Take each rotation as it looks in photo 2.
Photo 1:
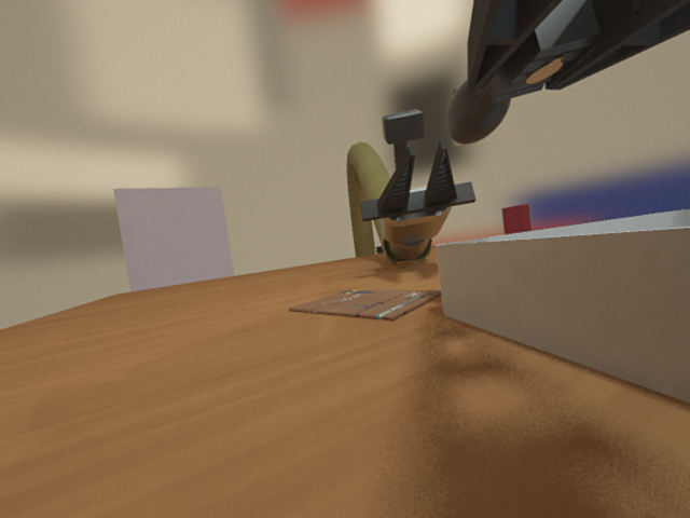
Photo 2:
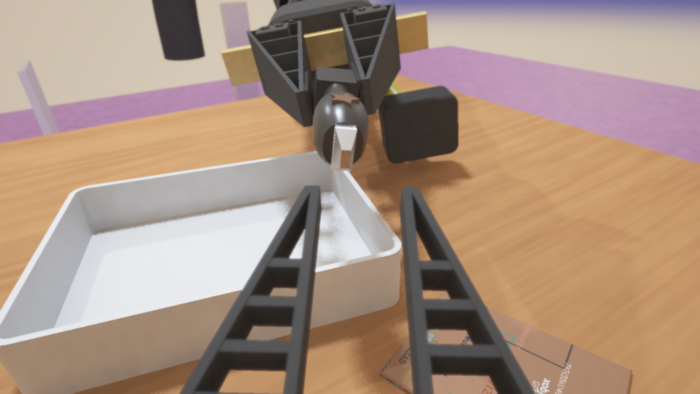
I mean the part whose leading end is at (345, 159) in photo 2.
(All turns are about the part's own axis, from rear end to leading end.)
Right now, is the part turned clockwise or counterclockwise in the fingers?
Clockwise
